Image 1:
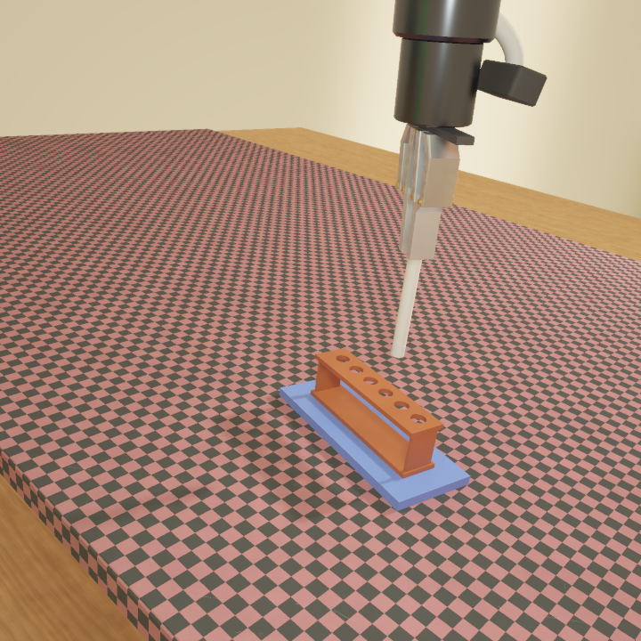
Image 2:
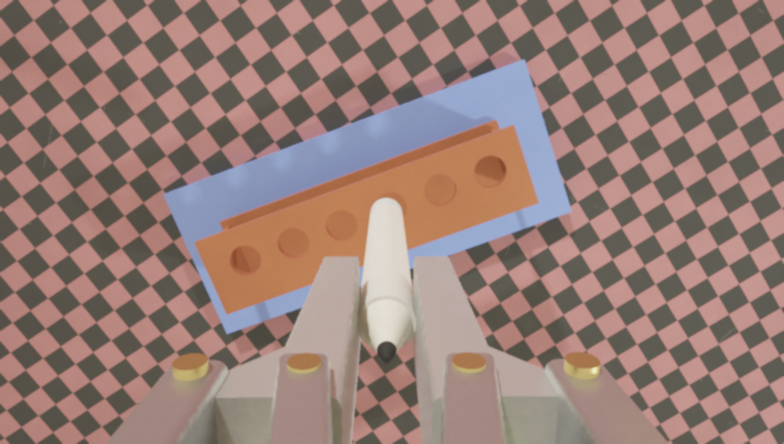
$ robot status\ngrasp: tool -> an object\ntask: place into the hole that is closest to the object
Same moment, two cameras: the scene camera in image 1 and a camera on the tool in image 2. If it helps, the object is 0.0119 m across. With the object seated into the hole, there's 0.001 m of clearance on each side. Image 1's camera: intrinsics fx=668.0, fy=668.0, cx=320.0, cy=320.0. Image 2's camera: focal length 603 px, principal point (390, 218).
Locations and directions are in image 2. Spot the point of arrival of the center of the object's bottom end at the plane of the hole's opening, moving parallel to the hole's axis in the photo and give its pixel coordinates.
(386, 195)
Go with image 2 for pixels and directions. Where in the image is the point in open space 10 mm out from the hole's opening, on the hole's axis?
(390, 212)
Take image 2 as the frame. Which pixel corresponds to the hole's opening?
(390, 207)
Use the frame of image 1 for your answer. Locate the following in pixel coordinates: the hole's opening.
(385, 392)
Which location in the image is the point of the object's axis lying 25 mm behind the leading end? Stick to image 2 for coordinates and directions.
(386, 228)
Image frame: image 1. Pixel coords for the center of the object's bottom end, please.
(397, 355)
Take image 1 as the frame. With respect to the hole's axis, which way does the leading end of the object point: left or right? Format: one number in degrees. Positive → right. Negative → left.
0
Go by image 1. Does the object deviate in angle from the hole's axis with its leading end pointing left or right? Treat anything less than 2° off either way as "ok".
ok
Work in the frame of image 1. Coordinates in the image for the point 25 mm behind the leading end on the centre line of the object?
(401, 330)
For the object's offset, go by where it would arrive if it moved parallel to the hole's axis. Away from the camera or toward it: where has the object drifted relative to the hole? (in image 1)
Away from it
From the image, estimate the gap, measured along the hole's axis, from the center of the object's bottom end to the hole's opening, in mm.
37
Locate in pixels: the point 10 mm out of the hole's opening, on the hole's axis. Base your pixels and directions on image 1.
(387, 383)
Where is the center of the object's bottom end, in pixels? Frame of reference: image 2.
(386, 213)
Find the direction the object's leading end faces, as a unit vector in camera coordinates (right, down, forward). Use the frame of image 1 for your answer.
[-0.11, 0.90, 0.41]
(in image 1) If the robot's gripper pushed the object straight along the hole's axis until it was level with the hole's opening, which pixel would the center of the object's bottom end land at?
(390, 391)
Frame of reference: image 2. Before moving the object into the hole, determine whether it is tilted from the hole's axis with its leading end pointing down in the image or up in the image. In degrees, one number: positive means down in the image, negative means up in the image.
0
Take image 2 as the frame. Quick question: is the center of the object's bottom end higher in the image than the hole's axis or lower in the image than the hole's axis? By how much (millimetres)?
5 mm higher
